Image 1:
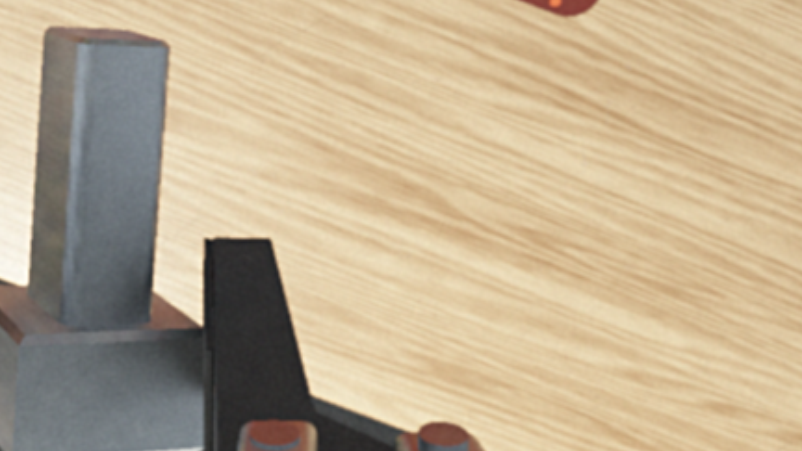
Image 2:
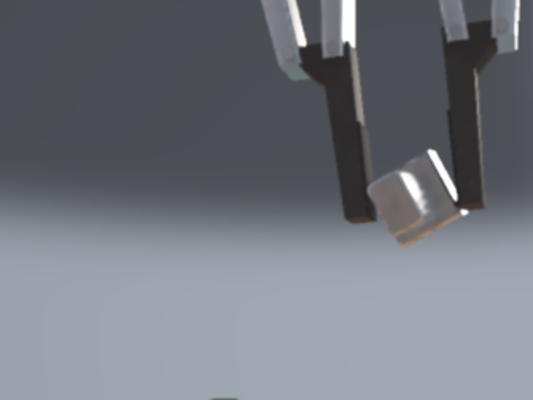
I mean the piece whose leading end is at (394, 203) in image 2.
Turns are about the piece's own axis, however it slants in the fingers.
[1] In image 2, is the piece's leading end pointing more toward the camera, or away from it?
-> toward

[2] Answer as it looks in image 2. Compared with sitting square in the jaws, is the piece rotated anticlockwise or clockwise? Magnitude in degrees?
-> anticlockwise, 22°
